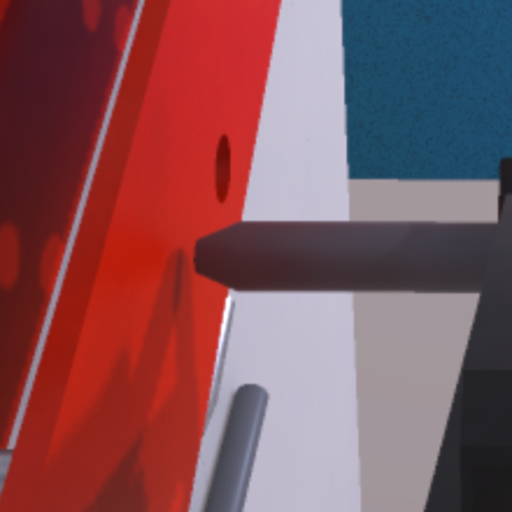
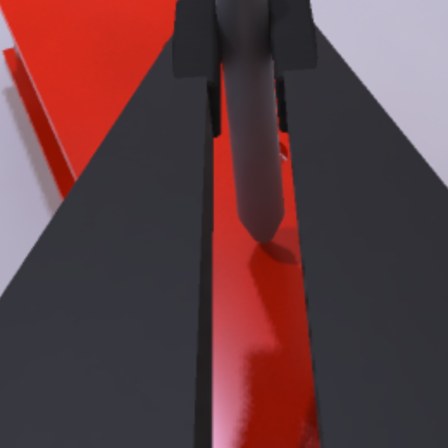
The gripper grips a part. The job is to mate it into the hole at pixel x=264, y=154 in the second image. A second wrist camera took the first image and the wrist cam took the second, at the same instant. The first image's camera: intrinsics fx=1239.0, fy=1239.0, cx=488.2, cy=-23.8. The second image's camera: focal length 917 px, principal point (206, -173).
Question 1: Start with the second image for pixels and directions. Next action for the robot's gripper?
Shift the part 1.6 mm to the right and 23.4 mm further from the camera. Then slide it straight in.
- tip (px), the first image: (197, 255)
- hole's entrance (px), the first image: (223, 168)
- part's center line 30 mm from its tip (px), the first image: (444, 257)
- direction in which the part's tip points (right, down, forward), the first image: [-1.00, 0.00, 0.01]
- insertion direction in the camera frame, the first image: [-1.00, 0.00, 0.01]
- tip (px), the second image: (263, 234)
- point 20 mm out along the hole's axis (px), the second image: (257, 71)
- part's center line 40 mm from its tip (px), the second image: (245, 43)
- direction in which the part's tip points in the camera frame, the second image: [0.09, 0.93, 0.34]
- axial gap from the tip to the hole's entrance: 2.1 mm
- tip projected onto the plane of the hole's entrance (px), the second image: (264, 243)
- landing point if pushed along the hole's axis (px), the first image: (180, 255)
